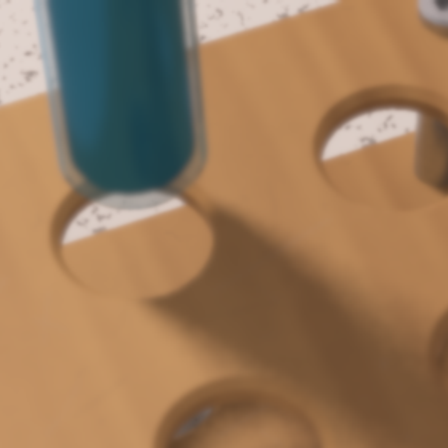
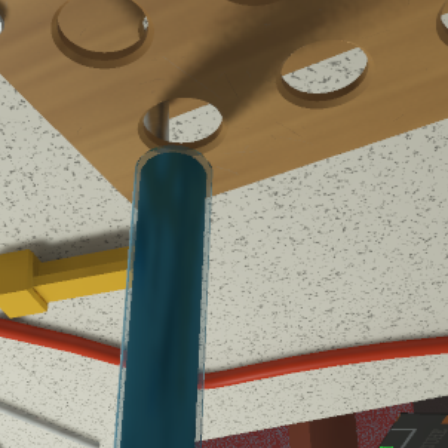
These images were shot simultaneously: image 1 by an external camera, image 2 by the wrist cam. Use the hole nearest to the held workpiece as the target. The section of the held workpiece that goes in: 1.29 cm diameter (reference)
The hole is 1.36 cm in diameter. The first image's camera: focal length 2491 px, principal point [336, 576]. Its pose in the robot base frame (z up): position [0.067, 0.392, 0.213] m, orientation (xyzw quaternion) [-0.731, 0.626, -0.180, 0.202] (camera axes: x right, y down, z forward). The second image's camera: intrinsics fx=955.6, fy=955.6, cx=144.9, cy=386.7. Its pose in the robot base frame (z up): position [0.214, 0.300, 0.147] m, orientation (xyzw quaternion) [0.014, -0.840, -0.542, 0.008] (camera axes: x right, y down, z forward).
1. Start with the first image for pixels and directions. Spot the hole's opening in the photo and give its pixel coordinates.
[136, 232]
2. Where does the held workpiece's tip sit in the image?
[134, 160]
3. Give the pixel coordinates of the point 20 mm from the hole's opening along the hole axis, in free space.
[121, 75]
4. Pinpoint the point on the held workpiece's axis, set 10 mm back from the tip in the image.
[123, 74]
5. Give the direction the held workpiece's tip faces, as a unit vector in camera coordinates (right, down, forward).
[0.02, 0.57, 0.82]
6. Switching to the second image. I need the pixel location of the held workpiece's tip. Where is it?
[174, 166]
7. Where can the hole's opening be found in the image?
[182, 128]
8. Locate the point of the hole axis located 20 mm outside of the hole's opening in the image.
[184, 228]
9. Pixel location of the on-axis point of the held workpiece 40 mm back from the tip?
[161, 389]
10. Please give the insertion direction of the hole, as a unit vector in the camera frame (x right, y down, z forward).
[0.00, -0.91, 0.41]
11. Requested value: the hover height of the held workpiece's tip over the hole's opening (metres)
0.0078 m
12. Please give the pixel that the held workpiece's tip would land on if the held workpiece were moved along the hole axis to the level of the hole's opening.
[173, 128]
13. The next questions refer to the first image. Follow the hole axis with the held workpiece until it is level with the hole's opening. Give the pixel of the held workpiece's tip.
[139, 218]
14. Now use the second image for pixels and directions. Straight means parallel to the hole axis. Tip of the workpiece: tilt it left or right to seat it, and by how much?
Left by 3°
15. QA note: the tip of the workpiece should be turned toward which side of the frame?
Left
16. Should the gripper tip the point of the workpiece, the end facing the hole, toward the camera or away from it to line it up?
Away from it
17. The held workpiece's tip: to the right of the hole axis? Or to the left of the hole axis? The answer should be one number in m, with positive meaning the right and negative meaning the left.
-0.0016
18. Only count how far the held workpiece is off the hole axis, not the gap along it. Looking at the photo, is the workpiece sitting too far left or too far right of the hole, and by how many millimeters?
Too far left, 1.6 mm
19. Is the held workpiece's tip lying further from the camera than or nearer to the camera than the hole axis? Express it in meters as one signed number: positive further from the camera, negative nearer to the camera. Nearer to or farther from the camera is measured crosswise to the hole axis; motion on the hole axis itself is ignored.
-0.0001
